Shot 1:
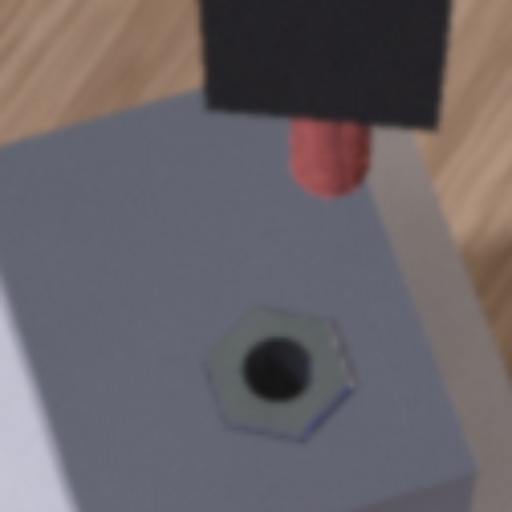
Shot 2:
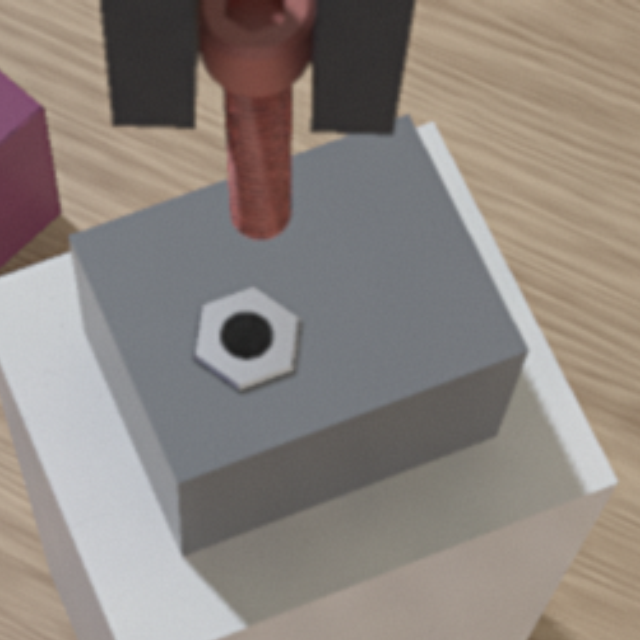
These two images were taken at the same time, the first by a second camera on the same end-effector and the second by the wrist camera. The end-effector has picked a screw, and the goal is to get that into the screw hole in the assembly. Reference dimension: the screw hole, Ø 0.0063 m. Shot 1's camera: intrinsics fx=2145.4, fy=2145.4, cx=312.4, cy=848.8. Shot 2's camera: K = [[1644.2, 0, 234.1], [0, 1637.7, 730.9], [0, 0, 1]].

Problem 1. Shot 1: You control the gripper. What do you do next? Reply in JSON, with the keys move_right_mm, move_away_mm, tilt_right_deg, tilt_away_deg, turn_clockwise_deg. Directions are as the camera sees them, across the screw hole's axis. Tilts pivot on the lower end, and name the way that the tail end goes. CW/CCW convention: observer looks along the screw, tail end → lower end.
{"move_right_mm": -4.0, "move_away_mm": -0.6, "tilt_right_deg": 0, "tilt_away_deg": 2, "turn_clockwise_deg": 0}
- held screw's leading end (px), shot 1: (329, 162)
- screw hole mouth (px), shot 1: (278, 369)
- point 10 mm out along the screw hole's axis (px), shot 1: (277, 312)
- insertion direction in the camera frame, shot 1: [-0.01, 0.26, 0.97]
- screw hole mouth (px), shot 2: (246, 335)
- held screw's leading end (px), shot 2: (261, 214)
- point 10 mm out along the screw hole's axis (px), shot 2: (248, 289)
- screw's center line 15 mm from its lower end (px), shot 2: (258, 117)
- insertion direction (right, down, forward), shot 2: [-0.01, 0.26, 0.97]
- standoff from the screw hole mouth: 30.7 mm
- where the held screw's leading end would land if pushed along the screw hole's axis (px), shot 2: (254, 366)
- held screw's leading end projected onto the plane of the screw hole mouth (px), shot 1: (324, 363)
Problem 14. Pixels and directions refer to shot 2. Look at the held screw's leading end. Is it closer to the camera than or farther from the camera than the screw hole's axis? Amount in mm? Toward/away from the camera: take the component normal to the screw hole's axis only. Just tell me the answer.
3.9 mm closer
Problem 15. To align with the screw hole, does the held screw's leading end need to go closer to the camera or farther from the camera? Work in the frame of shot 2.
farther
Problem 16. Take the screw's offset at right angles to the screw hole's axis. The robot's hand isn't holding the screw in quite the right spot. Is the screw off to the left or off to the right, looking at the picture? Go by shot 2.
It's off to the right.
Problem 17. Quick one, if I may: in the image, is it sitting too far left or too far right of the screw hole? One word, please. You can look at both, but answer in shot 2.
right
